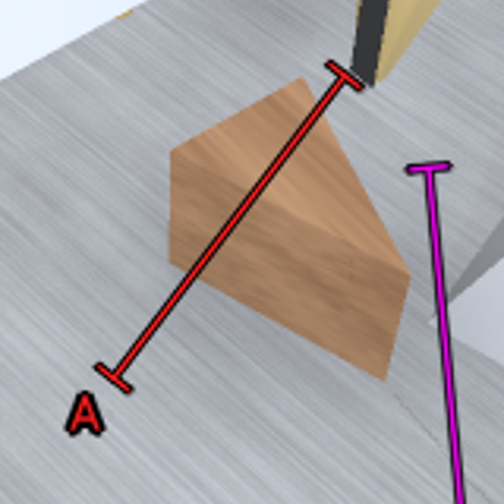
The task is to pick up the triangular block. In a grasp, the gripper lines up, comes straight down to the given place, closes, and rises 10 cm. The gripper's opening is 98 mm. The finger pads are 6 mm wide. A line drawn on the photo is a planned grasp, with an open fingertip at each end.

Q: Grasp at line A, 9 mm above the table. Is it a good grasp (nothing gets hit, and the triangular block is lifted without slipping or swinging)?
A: Yes
